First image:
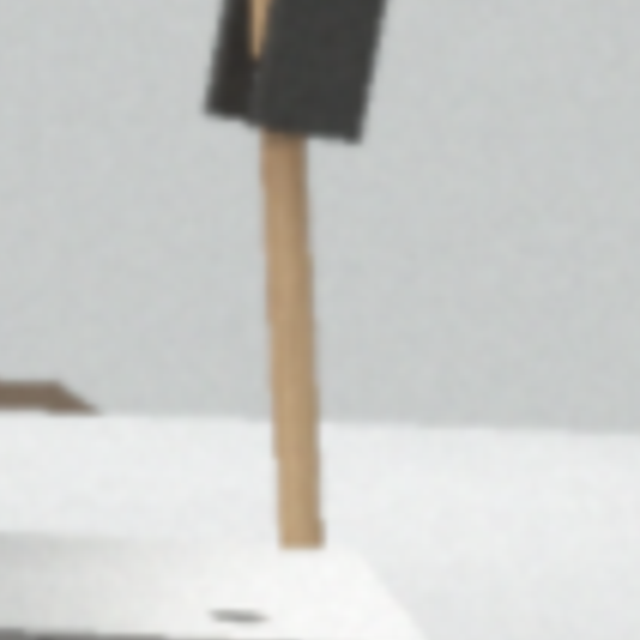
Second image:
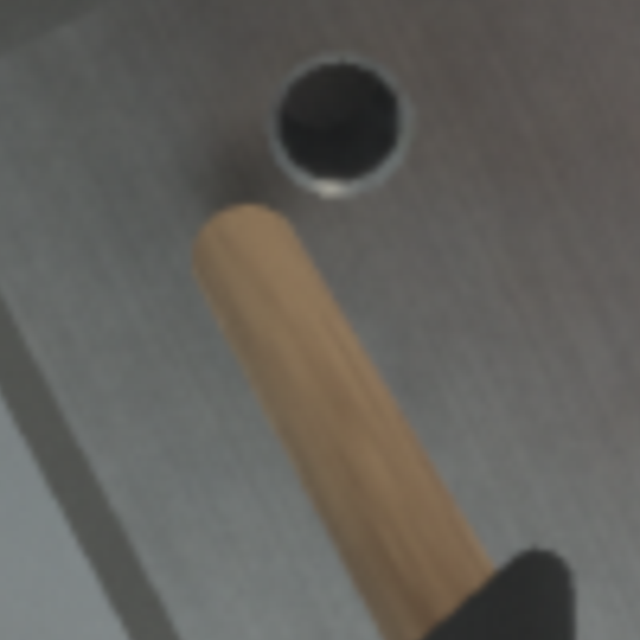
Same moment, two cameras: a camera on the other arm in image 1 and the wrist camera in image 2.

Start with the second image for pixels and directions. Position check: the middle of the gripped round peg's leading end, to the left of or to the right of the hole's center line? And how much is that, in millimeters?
5.9 mm left
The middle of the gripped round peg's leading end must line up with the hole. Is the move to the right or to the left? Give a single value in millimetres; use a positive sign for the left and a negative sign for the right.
-5.9
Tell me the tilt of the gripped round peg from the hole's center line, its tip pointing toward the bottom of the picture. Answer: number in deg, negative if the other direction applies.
-10
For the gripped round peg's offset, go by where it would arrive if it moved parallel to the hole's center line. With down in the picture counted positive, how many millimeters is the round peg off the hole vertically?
5.9 mm
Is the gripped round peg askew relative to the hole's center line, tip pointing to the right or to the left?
left
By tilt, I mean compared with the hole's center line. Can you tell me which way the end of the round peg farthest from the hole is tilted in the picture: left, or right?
Right
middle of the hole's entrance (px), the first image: (238, 616)
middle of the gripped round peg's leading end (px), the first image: (301, 551)
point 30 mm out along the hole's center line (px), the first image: (254, 379)
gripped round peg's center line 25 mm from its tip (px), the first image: (292, 355)
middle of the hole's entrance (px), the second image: (339, 124)
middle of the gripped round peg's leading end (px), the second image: (244, 256)
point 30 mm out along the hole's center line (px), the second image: (376, 237)
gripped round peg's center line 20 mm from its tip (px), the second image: (326, 402)
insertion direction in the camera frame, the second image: [-0.09, -0.39, 0.92]
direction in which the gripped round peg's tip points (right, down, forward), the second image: [-0.26, -0.53, 0.81]
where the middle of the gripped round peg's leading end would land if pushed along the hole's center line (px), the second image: (239, 225)
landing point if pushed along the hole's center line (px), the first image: (296, 614)
